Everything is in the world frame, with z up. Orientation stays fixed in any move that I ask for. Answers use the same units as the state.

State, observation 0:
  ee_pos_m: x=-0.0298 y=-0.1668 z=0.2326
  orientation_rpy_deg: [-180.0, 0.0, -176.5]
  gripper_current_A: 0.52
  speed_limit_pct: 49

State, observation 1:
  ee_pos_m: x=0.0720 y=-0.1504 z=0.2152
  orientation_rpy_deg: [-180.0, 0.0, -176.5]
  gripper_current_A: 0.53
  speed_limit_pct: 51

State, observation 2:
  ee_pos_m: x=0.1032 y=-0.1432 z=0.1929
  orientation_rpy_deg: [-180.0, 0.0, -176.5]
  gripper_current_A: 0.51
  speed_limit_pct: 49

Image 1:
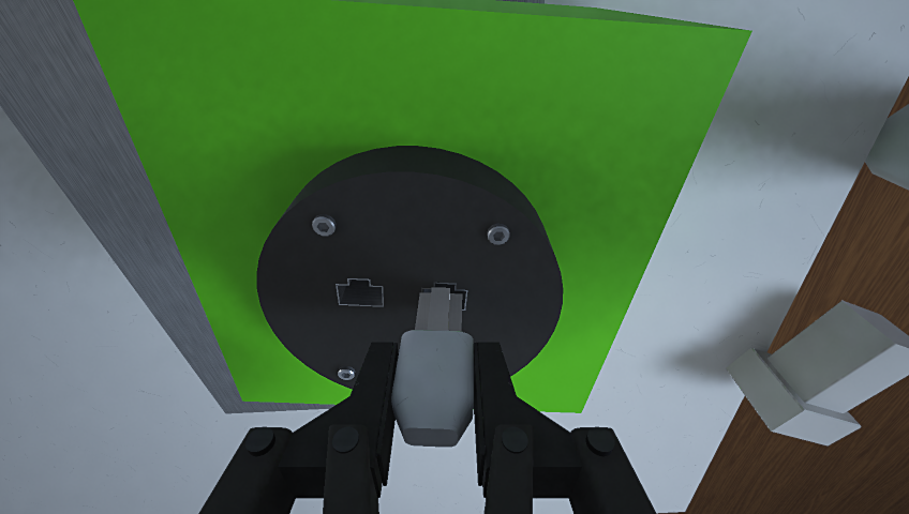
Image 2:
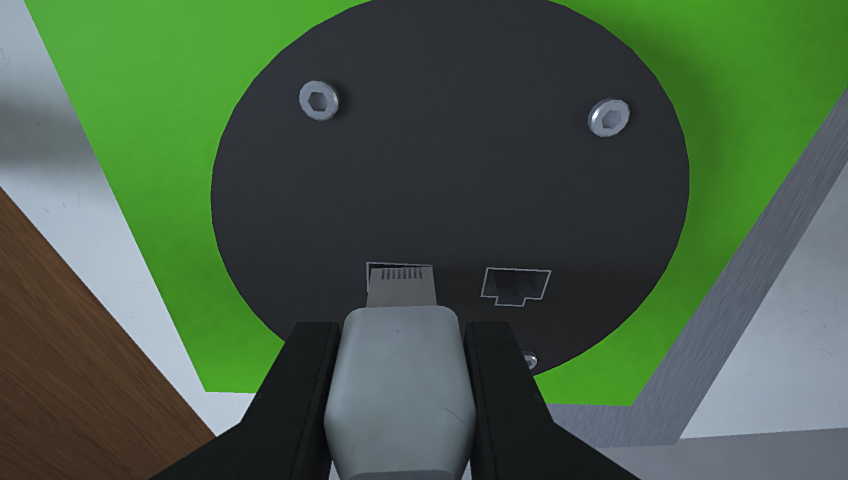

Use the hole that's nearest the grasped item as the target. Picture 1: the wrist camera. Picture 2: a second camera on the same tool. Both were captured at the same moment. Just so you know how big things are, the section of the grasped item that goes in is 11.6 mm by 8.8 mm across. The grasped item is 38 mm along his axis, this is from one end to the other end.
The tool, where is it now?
x=0.1032 y=-0.1432 z=0.1929
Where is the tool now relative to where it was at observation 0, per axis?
x=0.1330 y=0.0236 z=-0.0397
